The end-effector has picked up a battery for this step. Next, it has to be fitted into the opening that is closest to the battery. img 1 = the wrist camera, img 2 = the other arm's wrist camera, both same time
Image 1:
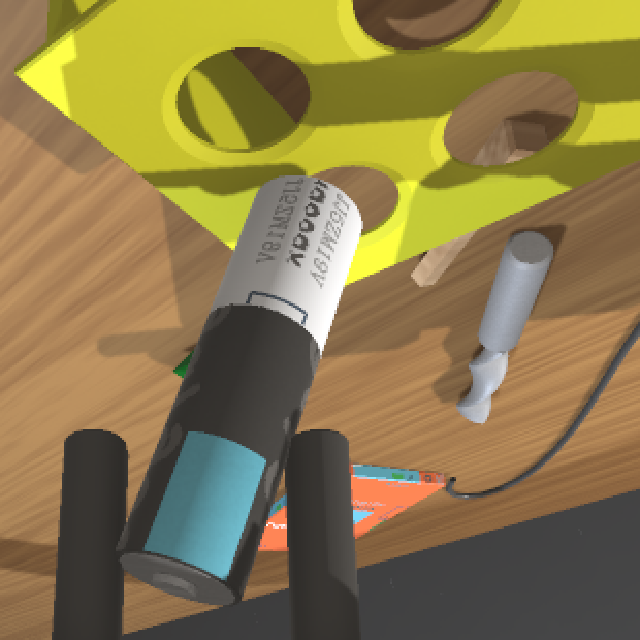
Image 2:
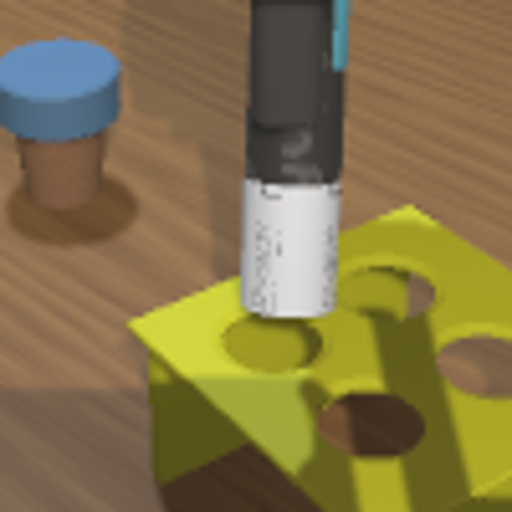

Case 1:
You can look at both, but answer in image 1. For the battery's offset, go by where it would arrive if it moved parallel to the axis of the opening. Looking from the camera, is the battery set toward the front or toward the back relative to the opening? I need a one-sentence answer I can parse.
It is set toward the front.
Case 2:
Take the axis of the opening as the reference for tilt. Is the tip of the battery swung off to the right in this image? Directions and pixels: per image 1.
Yes.
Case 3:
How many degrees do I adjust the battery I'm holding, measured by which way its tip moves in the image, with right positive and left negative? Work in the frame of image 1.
-20°
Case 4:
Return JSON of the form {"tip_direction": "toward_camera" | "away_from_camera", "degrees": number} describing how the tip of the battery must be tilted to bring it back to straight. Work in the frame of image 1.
{"tip_direction": "toward_camera", "degrees": 6}
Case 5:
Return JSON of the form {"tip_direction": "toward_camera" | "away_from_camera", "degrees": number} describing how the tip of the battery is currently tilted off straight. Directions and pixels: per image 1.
{"tip_direction": "away_from_camera", "degrees": 6}
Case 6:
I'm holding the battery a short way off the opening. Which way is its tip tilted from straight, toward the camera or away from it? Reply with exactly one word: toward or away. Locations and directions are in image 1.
away
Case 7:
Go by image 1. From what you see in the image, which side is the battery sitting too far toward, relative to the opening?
The left
